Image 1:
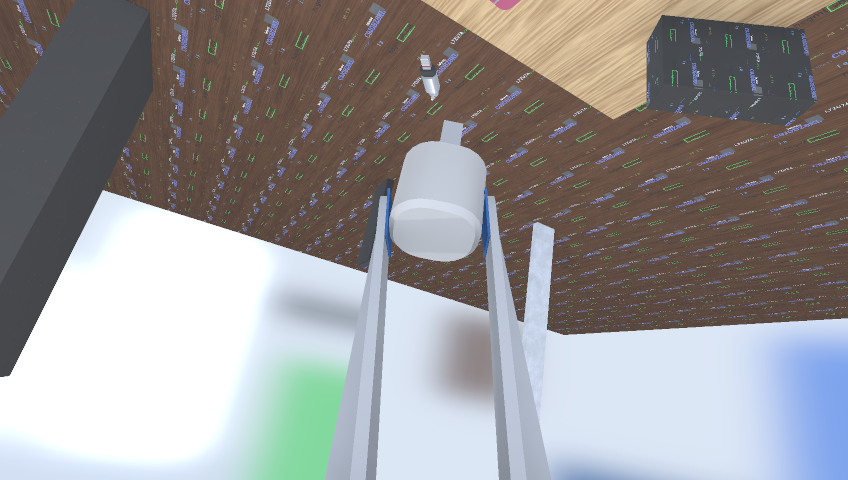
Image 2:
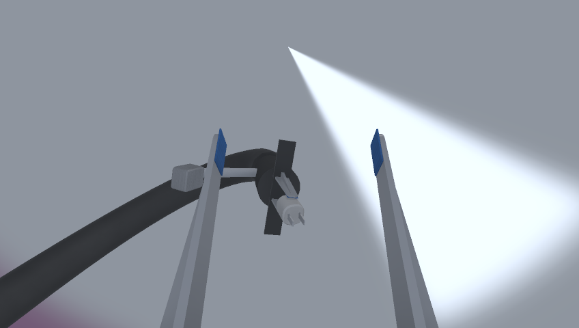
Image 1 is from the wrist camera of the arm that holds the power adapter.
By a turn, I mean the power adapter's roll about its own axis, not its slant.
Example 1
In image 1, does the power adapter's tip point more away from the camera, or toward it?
Away

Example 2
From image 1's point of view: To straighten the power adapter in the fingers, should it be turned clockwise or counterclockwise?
Counterclockwise

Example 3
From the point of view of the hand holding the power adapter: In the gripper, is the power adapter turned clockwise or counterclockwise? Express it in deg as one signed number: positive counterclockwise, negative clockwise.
-8.5

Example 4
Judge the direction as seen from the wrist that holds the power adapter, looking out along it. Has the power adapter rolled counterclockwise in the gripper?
No
